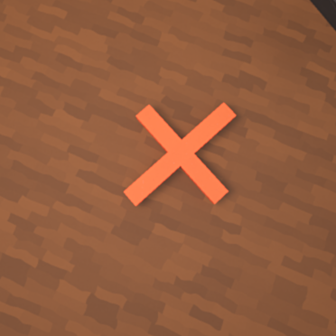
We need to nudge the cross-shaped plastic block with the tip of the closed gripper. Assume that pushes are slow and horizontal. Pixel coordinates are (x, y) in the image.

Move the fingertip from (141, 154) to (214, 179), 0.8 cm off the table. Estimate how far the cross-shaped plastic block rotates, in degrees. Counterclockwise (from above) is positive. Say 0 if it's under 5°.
46
